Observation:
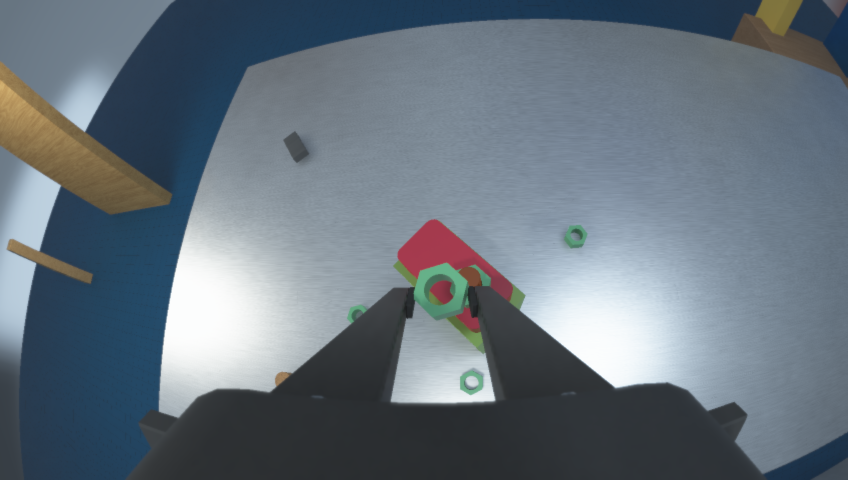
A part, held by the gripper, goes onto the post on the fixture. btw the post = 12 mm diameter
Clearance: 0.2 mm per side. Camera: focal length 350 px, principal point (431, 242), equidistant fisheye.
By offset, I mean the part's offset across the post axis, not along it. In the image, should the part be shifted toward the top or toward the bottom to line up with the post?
Toward the top
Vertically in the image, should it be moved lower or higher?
Higher
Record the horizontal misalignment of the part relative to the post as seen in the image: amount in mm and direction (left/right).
9 mm left
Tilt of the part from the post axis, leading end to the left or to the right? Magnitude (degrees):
0.0°
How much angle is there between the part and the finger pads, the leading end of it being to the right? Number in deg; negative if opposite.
8.4
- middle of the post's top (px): (468, 278)
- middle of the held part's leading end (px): (443, 294)
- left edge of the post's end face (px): (456, 278)
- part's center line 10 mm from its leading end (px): (439, 289)
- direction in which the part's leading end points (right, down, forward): [0.18, 0.35, 0.92]
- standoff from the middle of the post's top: 0.022 m
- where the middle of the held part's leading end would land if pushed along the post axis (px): (450, 304)
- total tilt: 0.0°
